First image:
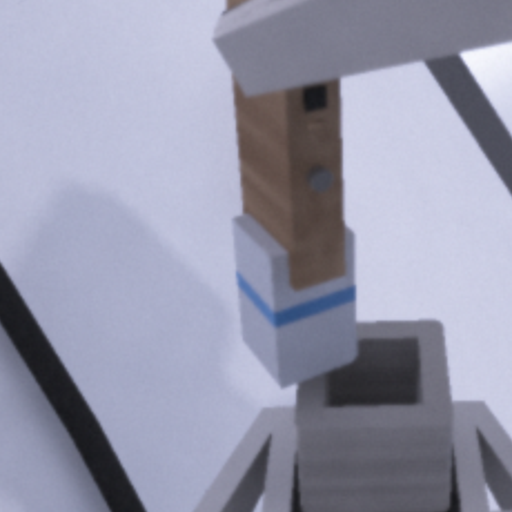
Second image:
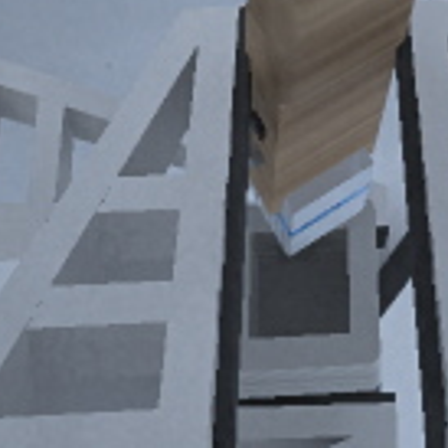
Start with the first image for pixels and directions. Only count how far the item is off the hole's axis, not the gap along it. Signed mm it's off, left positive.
6.4 mm
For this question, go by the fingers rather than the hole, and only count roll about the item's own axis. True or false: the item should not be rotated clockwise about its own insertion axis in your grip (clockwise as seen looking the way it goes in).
False
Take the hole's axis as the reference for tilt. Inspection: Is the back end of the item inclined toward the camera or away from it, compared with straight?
The back end is inclined 5° away from the camera.
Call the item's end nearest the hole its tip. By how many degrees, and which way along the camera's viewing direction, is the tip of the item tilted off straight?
5° toward the camera
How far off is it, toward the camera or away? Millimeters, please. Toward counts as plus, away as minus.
-0.8 mm
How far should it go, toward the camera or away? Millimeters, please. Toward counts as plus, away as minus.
+0.8 mm
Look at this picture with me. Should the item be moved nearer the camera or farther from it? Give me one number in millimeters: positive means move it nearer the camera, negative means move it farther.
+0.8 mm
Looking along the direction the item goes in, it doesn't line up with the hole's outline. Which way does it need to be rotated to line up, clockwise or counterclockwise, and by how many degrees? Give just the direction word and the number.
clockwise 30
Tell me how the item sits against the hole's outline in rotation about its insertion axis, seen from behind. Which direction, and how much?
Counterclockwise, 30 degrees
